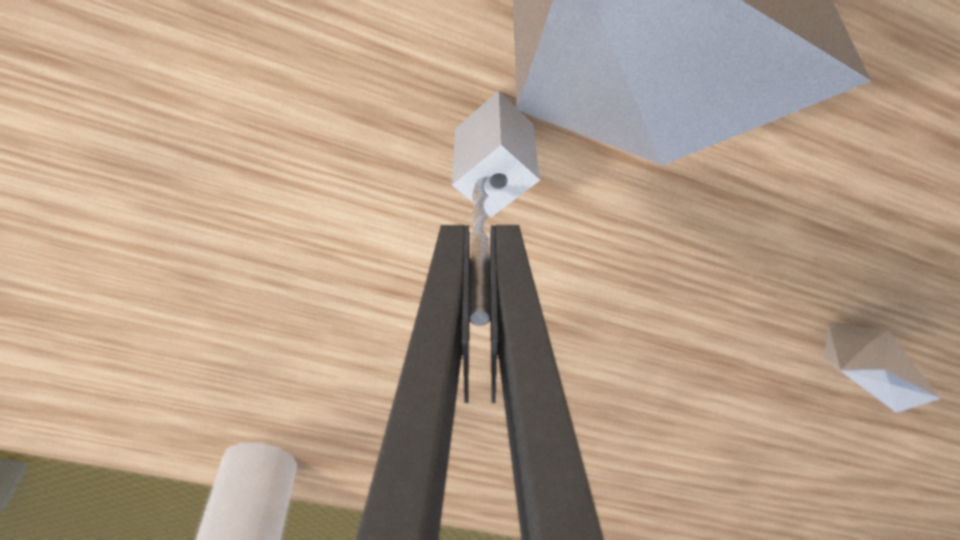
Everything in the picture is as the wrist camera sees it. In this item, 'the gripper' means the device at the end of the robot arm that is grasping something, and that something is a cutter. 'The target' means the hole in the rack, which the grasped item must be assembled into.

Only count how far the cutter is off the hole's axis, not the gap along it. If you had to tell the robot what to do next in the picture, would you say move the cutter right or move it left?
I'd say move it right.
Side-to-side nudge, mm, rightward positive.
6 mm
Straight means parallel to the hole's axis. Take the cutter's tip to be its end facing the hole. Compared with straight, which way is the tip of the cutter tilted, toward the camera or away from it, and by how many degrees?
Away from the camera, 10.0°
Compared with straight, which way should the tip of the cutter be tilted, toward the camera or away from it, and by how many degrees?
Toward the camera, 10.0°
